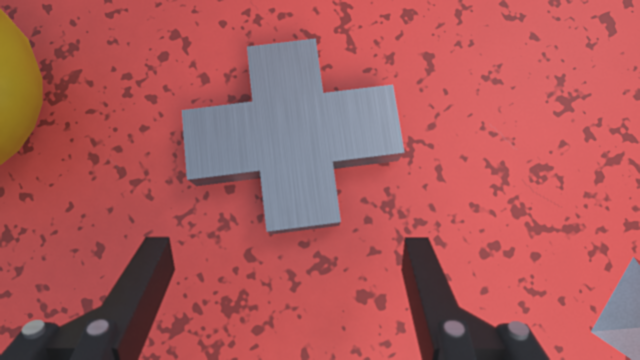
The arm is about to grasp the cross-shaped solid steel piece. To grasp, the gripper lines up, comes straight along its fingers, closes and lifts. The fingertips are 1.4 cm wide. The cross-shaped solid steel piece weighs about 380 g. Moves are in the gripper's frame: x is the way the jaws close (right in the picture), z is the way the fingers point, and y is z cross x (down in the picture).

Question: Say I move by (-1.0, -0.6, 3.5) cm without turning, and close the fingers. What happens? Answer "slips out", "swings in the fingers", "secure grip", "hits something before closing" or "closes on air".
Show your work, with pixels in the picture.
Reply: Open fingertips: (168, 183) and (362, 184)
Their height above the table: 1.1 cm
Way in: clear.
The fingers overlap it by 0.9 cm from their tips.
Width at the pads: 5.5 cm
Once gripped, the pads press on it about 10° from head-on.
Weight: about 380 g
Center of mass: (293, 136)
The pads can hold that.
Answer: secure grip
